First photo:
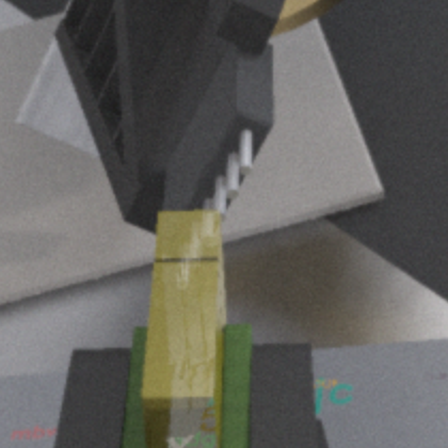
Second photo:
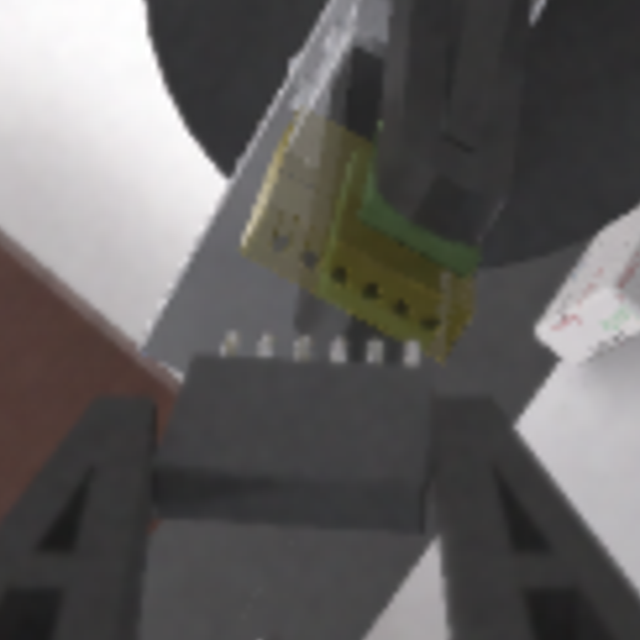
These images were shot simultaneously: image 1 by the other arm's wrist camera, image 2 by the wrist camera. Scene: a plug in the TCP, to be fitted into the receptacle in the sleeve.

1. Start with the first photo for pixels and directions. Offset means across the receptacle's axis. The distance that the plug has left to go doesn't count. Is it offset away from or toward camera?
Toward
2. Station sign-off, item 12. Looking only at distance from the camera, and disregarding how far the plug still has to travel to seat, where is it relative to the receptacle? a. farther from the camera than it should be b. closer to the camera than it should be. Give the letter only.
b
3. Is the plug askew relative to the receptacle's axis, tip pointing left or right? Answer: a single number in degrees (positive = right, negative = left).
-0.1
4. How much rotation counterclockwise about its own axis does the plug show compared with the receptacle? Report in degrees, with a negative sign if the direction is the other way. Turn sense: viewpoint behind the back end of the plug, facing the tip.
27.6
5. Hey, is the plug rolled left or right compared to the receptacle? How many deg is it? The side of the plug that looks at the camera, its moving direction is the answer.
right, 27.6°
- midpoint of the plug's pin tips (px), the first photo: [213, 229]
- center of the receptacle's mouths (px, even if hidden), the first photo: [195, 300]
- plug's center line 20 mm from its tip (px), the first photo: [218, 113]
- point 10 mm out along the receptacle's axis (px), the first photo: [199, 232]
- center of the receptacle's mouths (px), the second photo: [355, 285]
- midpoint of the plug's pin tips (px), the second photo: [322, 343]
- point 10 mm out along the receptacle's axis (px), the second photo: [344, 343]
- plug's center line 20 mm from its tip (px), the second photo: [290, 489]
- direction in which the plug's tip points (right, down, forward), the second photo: [0.11, -0.22, 0.97]
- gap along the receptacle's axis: 8.8 mm
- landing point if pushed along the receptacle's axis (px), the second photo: [334, 292]
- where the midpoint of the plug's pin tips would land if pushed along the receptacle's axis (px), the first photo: [211, 288]
